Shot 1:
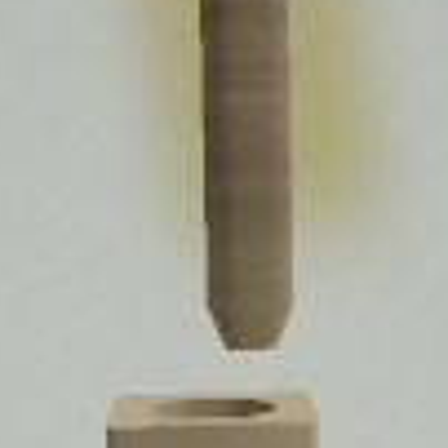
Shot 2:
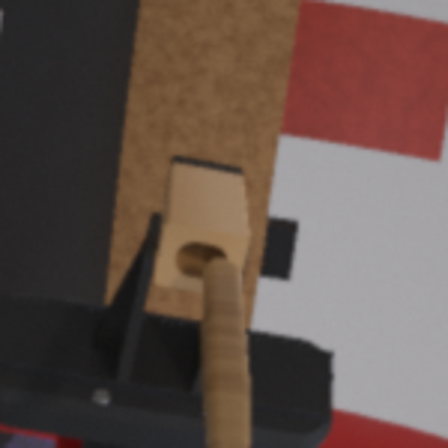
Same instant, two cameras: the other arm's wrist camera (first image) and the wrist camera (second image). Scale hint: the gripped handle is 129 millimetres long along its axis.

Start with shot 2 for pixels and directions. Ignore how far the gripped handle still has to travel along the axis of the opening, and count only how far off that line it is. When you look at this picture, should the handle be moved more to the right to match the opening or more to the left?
left
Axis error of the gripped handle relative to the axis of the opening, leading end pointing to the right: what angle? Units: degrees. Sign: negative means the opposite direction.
0
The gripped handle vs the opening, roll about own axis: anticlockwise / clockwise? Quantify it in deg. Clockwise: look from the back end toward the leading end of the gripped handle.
anticlockwise, 4°
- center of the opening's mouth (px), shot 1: (211, 408)
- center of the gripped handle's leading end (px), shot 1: (251, 347)
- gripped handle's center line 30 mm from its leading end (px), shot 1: (244, 30)
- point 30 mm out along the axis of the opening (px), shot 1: (204, 84)
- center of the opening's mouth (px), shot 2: (201, 261)
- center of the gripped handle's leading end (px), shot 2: (221, 265)
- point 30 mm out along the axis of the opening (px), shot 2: (201, 334)
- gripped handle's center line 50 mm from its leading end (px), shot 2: (226, 407)
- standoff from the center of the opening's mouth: 5.2 mm
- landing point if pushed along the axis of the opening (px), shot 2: (221, 253)
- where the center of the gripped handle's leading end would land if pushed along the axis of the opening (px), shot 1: (252, 401)
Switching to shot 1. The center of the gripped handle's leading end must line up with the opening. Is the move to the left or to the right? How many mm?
left, 3.8 mm
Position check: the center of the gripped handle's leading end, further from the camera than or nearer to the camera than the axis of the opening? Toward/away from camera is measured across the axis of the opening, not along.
further
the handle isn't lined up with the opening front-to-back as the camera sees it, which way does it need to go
forward, toward the camera
